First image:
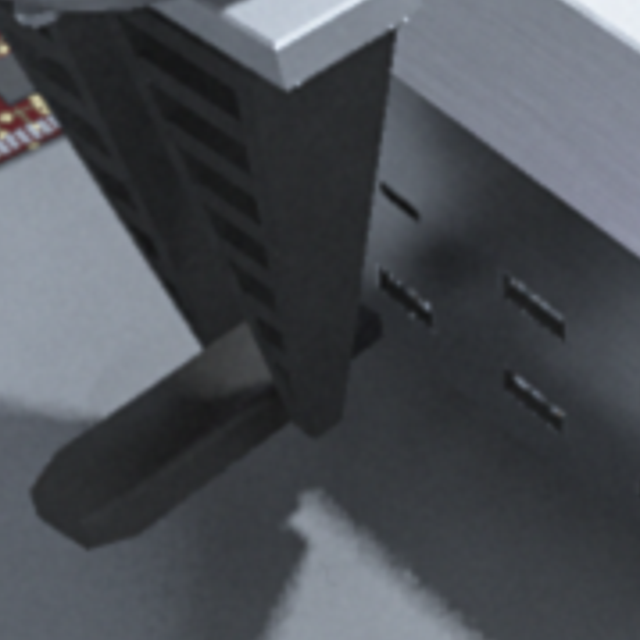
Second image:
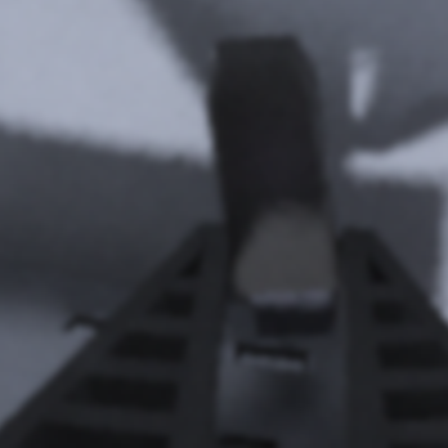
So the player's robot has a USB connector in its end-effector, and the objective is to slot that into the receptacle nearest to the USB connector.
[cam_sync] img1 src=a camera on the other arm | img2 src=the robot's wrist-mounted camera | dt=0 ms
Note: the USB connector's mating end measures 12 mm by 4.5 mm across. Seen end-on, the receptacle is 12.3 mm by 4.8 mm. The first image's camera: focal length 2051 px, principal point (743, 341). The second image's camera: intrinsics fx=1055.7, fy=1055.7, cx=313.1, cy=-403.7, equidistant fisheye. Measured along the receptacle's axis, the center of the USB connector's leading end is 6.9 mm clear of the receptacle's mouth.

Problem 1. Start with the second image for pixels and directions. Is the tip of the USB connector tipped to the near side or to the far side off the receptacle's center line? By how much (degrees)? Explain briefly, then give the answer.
If it were straight, the USB connector would be seen about 46° from end-on
It's seen about 44° from end-on
Its rear end leans 46 - 44 = 2° to the near side, so its tip points to the far side
Answer: far side, 2 degrees
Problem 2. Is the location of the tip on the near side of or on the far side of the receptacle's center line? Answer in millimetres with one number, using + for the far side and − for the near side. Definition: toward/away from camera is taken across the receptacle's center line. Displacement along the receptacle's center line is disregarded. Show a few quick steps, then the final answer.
The second image: tip at (297, 327), receptacle at (272, 355)
The first image: tip at (353, 310), receptacle at (406, 298)
Let g be the gap along the axis, d the offset away from the second image's camera, and s the offset to the right in the second image
s ≈ 3.8 mm
In the second image it looks 4.7 mm out along the axis: 0.7 g + 0.71 d - 0.01 s = 4.7
In the first image it looks -2.8 mm across the axis (down is positive): 0.71 d - 0.71 s = -2.8
Solving: g = 6.9 mm, d = -0.1 mm
Answer: -0.1
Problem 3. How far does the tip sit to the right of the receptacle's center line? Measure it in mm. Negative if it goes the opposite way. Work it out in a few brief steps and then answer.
Tip at (297, 327), receptacle at (272, 355)
Gap along the axis ≈ 6.9 mm
Pushed straight in, it lands at (296, 357)
Its miss has a component of 24.2 px right
Scale that way ≈ 6.42 px/mm
Offset = 24.2 / 6.42 = 3.8 mm
Answer: 3.8
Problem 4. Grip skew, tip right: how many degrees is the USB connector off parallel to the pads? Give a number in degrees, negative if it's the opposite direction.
7
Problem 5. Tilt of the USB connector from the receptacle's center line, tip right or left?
right
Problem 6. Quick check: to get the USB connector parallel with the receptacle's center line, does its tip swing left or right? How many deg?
left, 7 degrees
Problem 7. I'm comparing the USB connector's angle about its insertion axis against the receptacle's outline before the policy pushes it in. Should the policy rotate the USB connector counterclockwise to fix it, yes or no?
No.
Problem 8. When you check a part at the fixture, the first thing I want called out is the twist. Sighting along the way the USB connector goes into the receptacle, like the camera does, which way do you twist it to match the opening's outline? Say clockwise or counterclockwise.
clockwise
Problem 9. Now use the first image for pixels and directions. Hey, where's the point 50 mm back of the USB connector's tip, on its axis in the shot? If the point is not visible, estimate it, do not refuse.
(83, 502)
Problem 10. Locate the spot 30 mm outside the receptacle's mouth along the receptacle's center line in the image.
(240, 404)
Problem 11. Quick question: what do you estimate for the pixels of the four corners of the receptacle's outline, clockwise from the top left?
(378, 265), (433, 309), (435, 332), (380, 287)
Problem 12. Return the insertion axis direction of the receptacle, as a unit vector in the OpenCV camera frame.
[0.68, -0.51, 0.53]
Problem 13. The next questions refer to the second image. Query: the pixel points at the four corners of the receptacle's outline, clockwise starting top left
(236, 340), (313, 350), (309, 370), (230, 360)
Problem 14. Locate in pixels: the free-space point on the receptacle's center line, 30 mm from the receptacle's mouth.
(274, 215)
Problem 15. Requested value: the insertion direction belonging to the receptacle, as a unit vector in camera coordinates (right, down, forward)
[-0.03, 1.00, 0.07]
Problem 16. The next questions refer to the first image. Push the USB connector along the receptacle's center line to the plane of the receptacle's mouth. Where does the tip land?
(390, 286)
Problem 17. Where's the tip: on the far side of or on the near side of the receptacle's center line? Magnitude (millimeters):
far side, 2.6 mm
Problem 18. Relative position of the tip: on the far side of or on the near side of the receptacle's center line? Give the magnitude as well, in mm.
far side, 2.6 mm
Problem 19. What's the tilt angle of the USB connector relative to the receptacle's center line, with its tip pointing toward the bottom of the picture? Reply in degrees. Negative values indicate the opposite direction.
-3
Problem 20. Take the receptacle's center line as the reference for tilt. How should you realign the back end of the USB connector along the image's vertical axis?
Tilt it up
